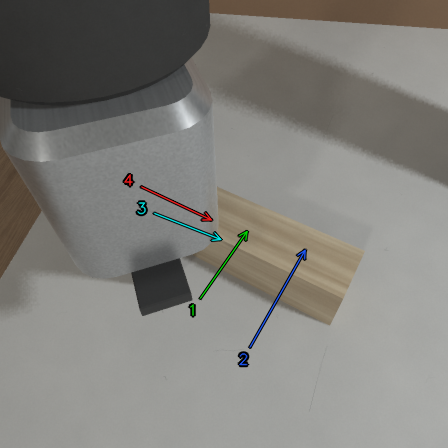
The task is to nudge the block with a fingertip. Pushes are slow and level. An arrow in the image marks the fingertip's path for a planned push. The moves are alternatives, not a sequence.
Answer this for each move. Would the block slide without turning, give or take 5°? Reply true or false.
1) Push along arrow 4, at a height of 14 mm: true
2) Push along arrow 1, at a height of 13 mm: false
